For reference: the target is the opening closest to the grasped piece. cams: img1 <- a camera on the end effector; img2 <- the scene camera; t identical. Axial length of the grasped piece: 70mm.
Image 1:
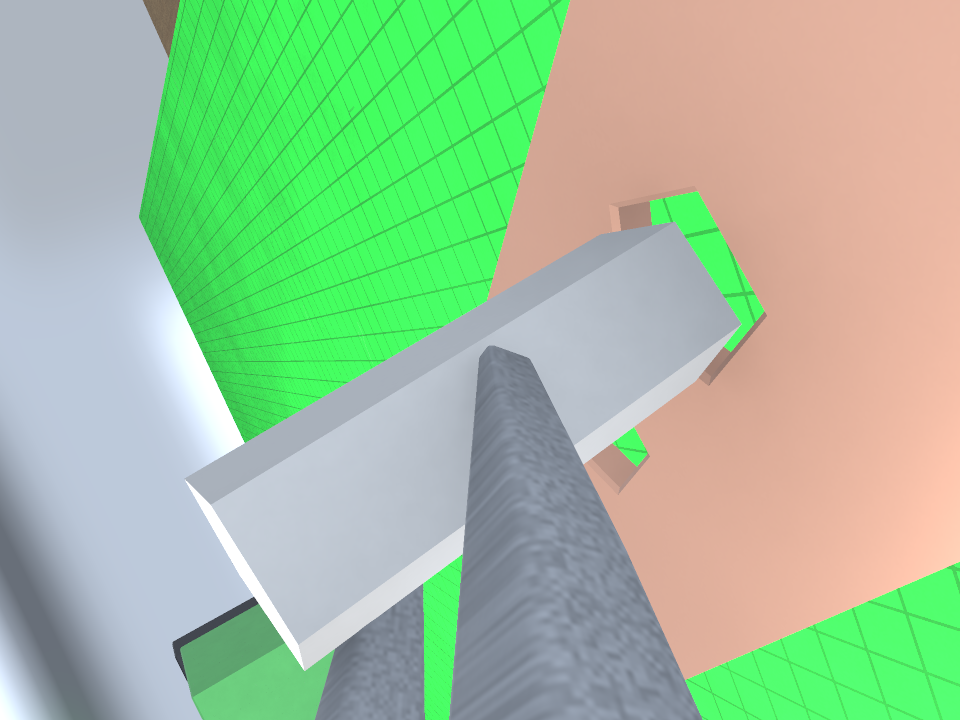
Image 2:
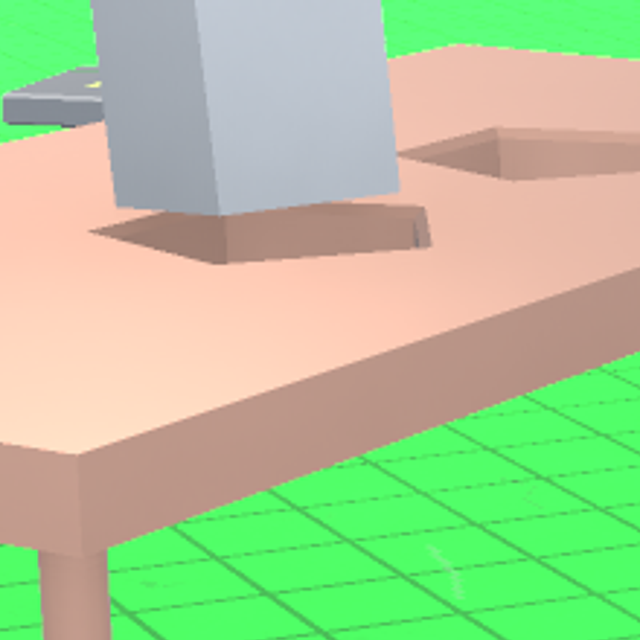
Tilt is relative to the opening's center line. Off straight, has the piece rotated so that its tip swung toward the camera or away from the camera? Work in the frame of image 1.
Away from the camera
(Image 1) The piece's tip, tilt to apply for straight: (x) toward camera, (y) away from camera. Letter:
x
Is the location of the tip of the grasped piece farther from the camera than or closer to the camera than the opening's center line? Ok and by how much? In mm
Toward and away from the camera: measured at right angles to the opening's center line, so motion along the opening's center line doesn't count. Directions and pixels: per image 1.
Farther, 0.5 mm
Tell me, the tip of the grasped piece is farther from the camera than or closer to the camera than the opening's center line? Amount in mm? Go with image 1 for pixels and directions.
Farther, 0.5 mm
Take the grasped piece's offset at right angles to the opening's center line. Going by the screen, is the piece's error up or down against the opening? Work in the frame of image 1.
The error is down on the screen.
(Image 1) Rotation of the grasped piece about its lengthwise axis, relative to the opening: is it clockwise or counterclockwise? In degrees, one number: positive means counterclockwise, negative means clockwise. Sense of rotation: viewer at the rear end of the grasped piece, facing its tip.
0
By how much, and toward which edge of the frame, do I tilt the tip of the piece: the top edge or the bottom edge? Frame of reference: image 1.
5° toward the bottom edge
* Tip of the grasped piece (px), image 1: (663, 298)
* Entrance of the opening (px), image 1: (676, 283)
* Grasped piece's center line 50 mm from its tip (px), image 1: (390, 479)
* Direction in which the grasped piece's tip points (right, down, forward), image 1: [0.77, -0.48, 0.41]
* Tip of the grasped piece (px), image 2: (272, 192)
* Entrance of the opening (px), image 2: (276, 228)
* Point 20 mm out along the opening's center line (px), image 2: (268, 5)
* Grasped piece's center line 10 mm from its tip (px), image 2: (260, 81)
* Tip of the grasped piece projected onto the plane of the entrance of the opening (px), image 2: (273, 226)
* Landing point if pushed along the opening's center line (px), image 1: (677, 291)
